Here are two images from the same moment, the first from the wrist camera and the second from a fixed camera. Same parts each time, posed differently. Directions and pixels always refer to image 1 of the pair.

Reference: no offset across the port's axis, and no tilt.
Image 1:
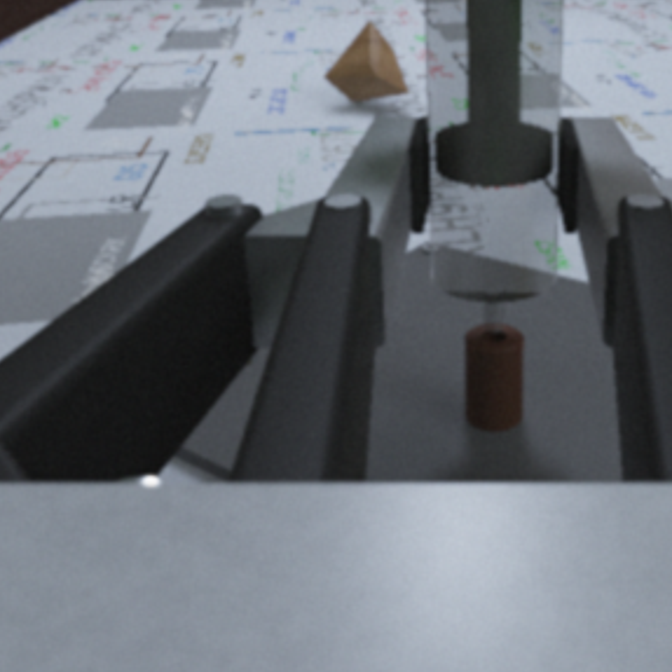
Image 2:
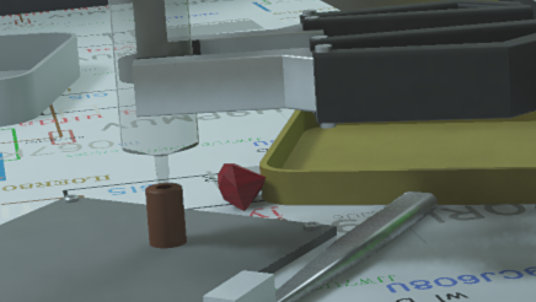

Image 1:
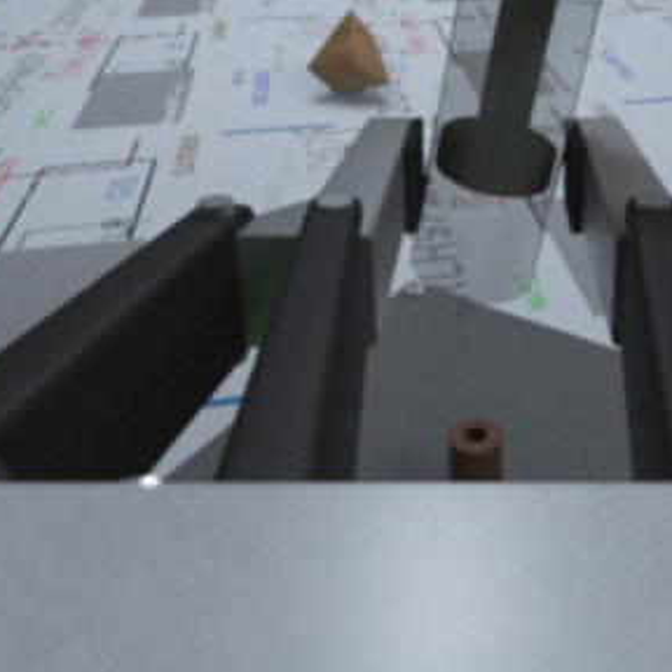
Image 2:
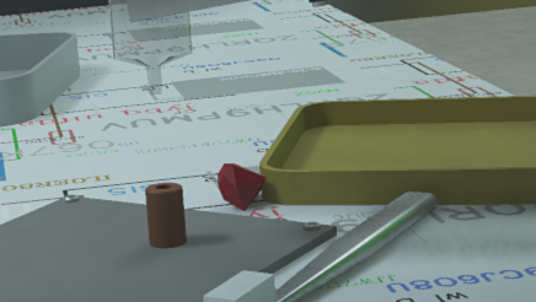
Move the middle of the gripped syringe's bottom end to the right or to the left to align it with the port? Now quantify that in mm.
Right, 2.4 mm
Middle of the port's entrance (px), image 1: [475, 434]
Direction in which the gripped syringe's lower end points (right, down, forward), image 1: [-0.19, 0.89, 0.41]

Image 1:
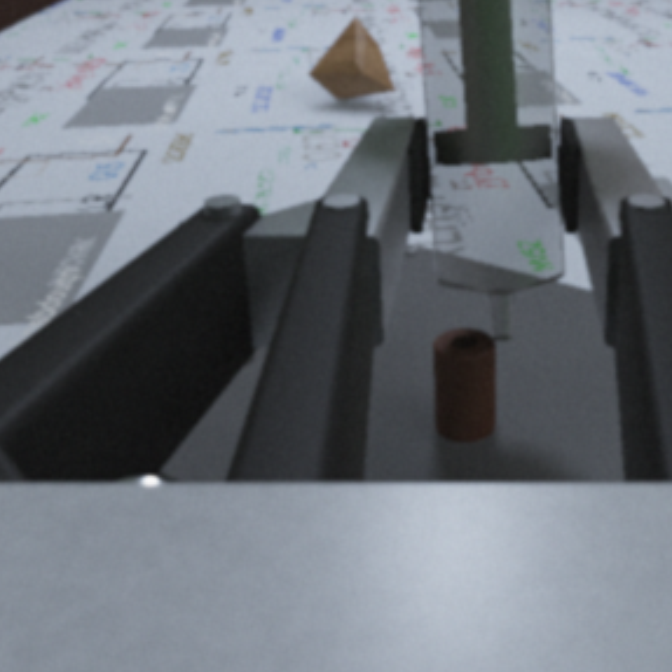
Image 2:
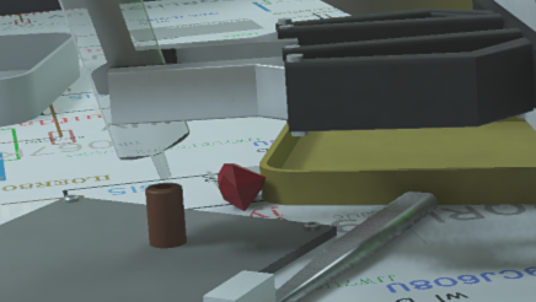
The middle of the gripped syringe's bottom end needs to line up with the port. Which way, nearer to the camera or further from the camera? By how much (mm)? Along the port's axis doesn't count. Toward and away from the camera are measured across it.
Further, 0.6 mm
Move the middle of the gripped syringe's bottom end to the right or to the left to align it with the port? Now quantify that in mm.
Left, 7.3 mm
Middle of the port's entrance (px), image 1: [464, 342]
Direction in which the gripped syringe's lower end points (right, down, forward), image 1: [0.06, 1.00, 0.06]
